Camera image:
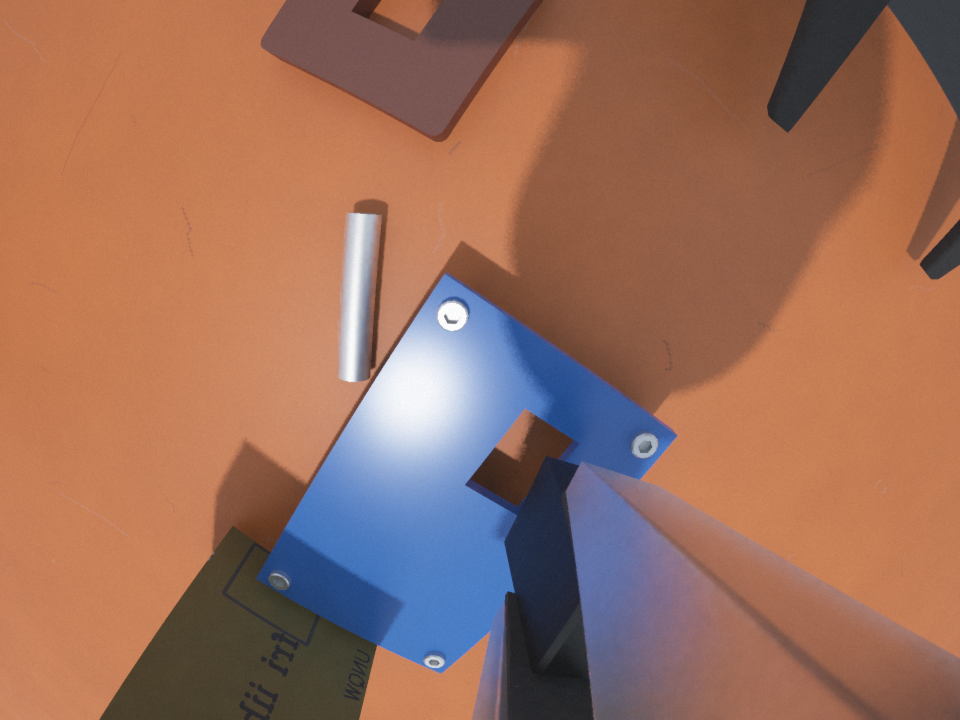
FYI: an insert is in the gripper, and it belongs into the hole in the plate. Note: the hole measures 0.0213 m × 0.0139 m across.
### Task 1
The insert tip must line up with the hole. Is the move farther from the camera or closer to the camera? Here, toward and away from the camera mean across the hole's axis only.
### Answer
closer

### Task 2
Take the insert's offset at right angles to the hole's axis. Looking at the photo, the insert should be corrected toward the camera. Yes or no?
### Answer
Yes

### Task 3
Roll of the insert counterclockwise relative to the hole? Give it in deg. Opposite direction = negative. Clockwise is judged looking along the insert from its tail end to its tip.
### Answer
+13.4

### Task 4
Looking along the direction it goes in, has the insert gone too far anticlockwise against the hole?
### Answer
Yes

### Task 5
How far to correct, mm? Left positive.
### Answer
5 mm

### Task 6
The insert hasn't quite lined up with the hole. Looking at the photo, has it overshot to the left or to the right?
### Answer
It has overshot to the right.
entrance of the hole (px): (521, 465)
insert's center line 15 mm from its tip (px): (572, 553)
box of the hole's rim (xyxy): [464, 408, 579, 515]
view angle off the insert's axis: 35.8°
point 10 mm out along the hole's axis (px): (524, 490)
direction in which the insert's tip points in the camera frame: [-0.08, -0.28, 0.96]
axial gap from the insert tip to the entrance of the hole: 10 mm
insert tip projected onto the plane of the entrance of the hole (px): (548, 480)
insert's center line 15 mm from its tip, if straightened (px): (562, 555)
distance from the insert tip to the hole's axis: 7 mm
